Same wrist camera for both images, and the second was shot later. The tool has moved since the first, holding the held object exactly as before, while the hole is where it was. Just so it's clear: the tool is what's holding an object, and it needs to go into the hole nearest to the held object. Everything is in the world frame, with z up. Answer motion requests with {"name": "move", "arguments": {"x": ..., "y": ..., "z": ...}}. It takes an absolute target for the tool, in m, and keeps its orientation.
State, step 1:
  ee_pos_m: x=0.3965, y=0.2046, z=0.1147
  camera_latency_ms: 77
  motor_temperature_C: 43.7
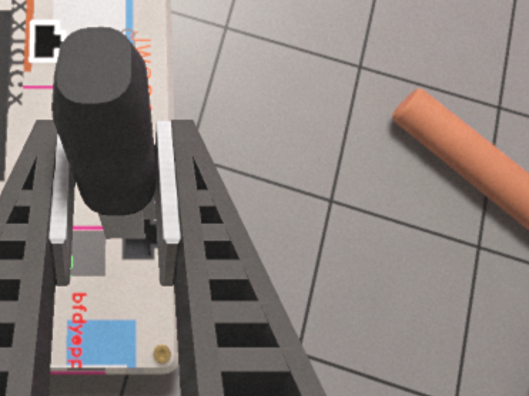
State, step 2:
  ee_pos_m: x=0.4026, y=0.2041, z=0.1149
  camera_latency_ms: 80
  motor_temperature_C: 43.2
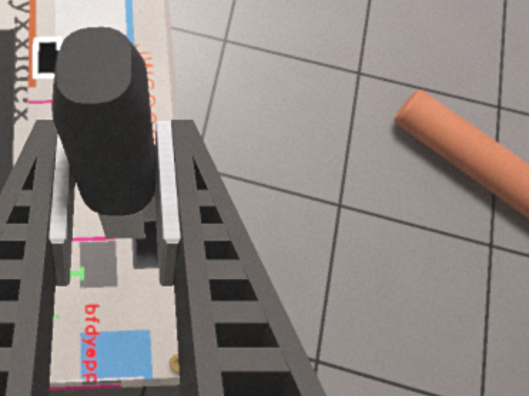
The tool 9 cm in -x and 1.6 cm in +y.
{"name": "move", "arguments": {"x": 0.3126, "y": 0.2201, "z": 0.1149}}
